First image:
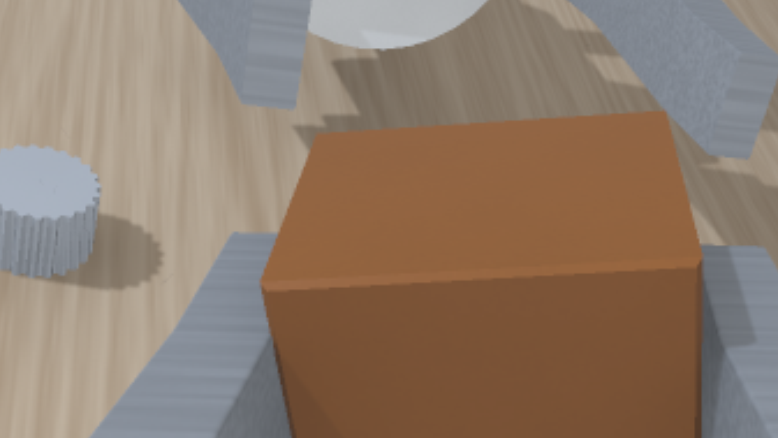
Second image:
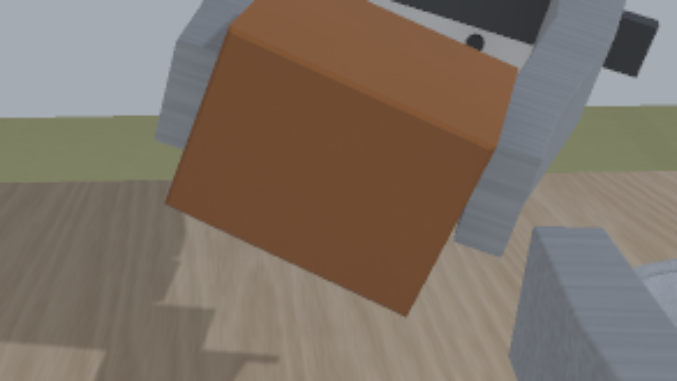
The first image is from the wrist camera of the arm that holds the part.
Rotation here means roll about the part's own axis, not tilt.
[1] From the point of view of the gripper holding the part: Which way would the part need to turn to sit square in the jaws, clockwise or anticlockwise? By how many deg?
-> clockwise, 6 degrees

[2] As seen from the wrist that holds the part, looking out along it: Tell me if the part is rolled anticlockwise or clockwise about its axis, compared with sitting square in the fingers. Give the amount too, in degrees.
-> anticlockwise, 6 degrees

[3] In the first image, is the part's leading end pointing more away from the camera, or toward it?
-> away

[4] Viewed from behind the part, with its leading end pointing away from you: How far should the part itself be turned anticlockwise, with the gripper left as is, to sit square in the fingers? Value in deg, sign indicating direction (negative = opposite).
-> -6
